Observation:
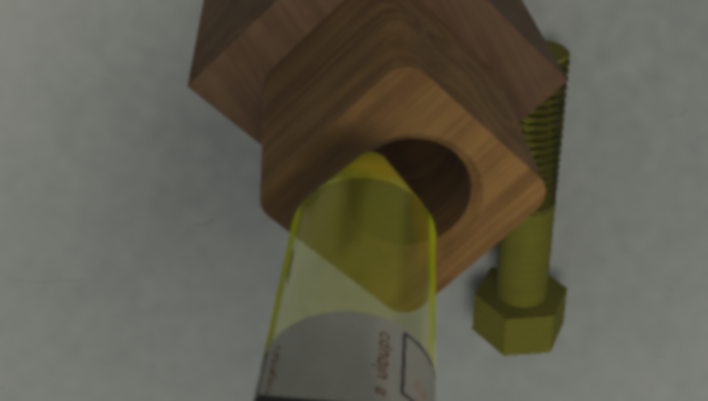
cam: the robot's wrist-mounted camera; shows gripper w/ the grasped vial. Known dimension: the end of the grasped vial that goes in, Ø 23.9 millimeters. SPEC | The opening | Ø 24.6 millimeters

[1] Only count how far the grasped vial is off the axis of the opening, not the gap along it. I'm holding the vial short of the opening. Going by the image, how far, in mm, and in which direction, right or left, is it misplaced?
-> 6.2 mm, left
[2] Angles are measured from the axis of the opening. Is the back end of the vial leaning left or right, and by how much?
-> Left, 8°
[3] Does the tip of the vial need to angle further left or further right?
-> Further left
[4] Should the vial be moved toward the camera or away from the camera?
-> away from the camera
